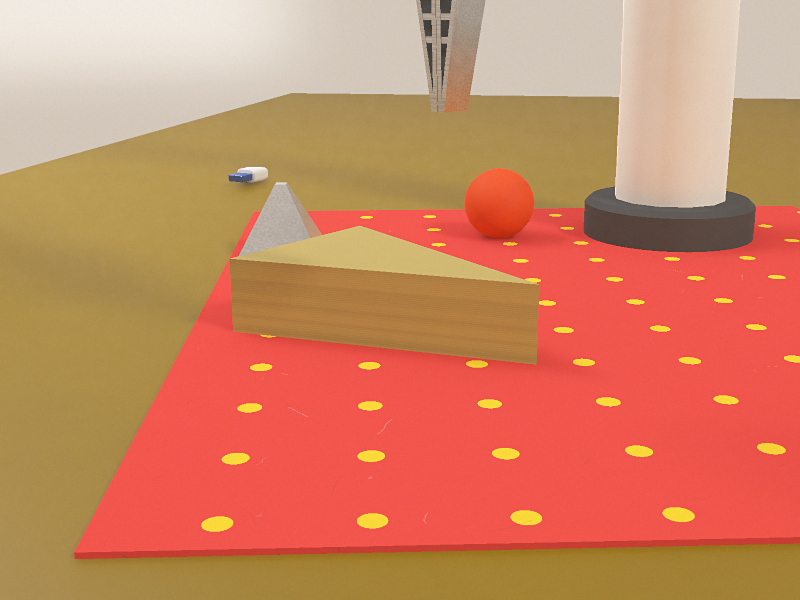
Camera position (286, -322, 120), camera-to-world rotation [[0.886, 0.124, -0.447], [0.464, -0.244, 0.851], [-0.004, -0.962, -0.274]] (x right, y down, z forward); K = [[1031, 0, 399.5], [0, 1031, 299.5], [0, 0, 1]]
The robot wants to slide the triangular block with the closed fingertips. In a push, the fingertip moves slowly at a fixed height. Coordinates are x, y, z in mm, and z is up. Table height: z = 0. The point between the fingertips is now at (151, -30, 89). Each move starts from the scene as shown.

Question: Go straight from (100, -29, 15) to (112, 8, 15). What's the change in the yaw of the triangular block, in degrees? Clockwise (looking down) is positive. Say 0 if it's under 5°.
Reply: -21

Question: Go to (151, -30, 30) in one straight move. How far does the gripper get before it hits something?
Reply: All the way

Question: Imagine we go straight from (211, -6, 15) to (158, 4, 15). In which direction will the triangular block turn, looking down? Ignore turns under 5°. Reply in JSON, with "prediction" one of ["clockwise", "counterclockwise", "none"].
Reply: {"prediction": "none"}

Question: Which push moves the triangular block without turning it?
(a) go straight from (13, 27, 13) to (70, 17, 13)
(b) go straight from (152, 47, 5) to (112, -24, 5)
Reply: (a)

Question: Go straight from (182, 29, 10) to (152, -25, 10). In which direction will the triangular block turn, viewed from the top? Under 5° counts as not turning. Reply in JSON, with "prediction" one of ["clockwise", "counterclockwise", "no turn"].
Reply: {"prediction": "clockwise"}

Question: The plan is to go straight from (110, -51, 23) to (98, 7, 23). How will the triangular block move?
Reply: It slides along with almost no turn.
